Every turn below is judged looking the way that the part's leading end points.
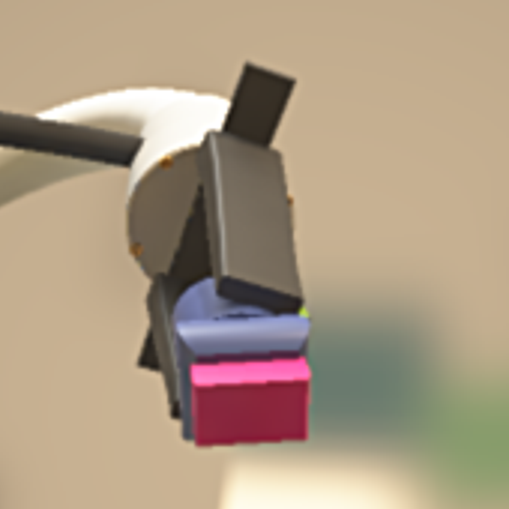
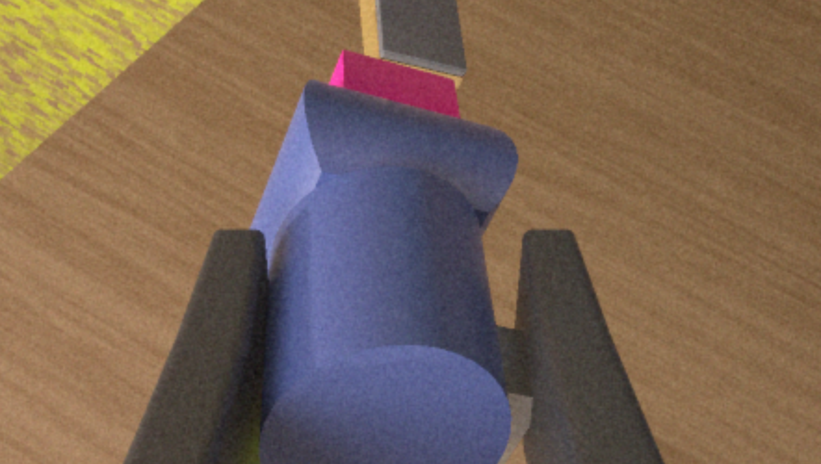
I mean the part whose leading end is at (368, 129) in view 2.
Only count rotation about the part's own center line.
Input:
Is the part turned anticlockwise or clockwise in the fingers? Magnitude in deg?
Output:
clockwise, 20°
